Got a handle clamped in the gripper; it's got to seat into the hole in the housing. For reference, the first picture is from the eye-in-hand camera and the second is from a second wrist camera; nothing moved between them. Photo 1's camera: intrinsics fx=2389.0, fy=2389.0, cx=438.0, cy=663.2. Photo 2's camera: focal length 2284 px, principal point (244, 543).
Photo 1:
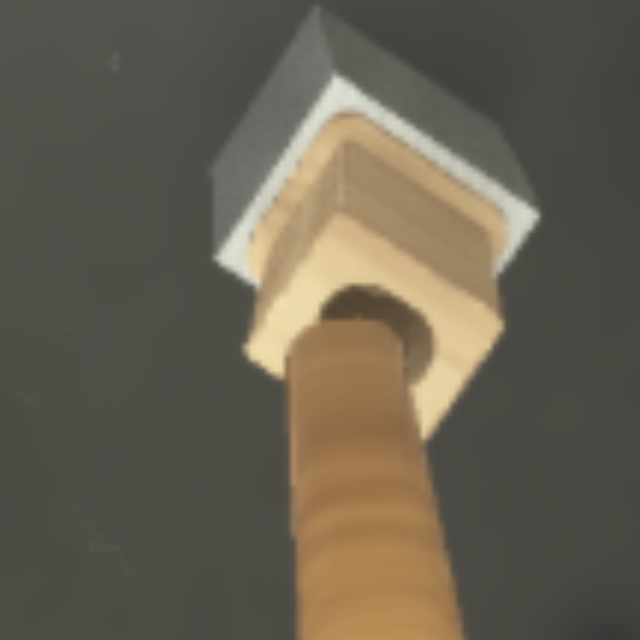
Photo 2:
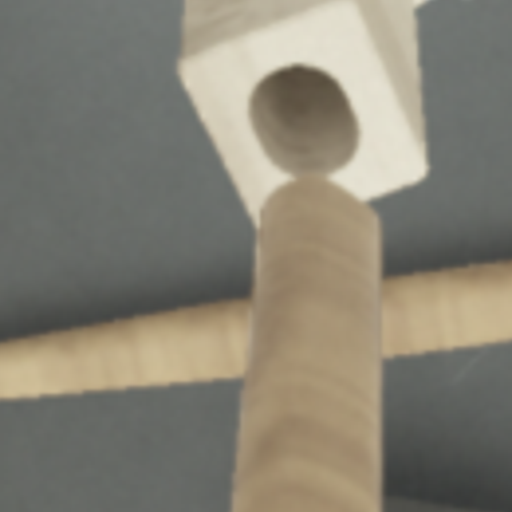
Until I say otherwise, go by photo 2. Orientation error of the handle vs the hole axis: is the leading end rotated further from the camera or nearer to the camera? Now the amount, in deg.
further, 4°

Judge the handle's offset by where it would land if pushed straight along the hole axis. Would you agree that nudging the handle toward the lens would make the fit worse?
No

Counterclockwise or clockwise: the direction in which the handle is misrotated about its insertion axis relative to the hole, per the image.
counterclockwise

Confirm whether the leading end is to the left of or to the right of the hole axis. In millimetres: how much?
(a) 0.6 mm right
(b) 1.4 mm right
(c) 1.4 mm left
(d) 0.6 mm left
b

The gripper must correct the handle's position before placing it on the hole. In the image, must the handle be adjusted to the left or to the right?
To the left

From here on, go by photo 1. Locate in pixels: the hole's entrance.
(375, 338)

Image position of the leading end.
(343, 348)

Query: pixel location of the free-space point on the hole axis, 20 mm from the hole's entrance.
(373, 403)

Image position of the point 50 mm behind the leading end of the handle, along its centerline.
(373, 577)

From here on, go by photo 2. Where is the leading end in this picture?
(321, 203)

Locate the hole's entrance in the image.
(304, 122)

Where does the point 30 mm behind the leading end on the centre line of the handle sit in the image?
(311, 404)

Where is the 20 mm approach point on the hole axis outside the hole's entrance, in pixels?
(304, 253)

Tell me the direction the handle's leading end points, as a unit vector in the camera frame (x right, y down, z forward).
[0.05, -0.59, 0.81]

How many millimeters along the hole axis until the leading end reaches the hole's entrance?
8.5 mm

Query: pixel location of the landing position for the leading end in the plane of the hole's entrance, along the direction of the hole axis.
(321, 150)

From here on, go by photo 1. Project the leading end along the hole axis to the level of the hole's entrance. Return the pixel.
(345, 323)
